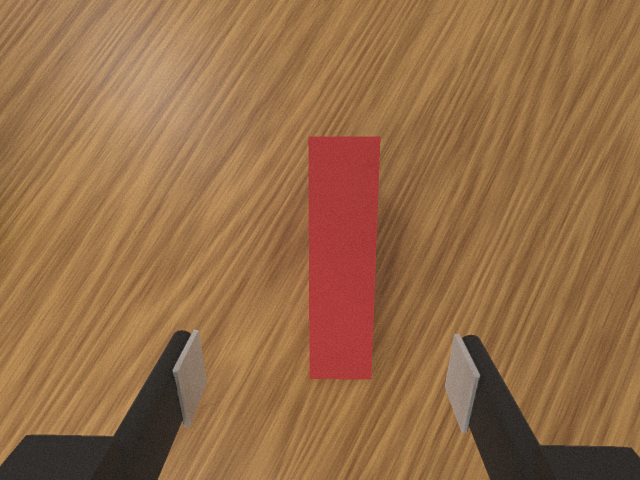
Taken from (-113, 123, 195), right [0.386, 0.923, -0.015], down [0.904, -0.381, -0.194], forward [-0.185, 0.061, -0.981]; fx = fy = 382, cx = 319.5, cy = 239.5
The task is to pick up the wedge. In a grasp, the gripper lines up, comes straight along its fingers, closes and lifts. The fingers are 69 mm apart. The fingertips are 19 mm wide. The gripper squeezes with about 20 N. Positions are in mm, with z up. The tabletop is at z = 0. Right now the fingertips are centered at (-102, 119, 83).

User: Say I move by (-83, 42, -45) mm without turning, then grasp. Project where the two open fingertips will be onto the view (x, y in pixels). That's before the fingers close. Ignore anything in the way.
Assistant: (263, 129) and (419, 130)

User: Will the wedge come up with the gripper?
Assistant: Yes
